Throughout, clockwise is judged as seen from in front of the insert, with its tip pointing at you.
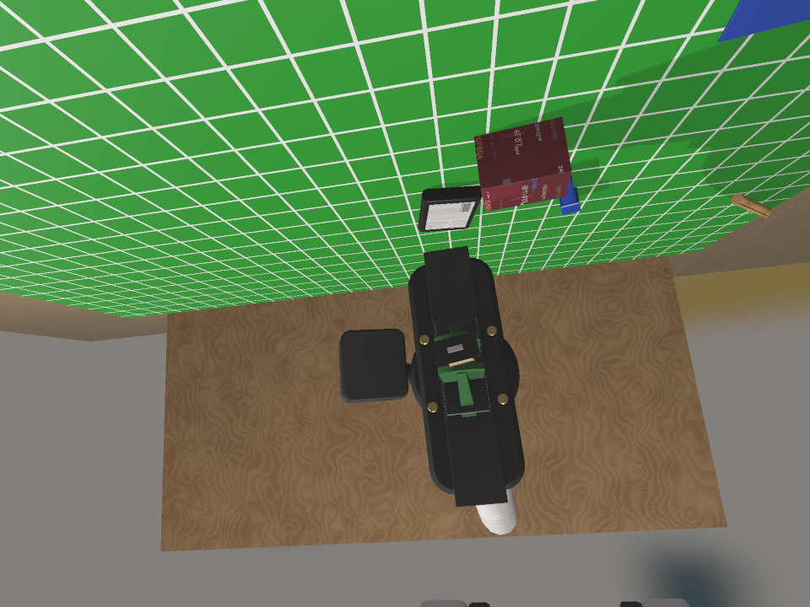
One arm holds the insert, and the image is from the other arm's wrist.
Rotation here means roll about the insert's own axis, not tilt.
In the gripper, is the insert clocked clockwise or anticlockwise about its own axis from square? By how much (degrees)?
anticlockwise, 7°
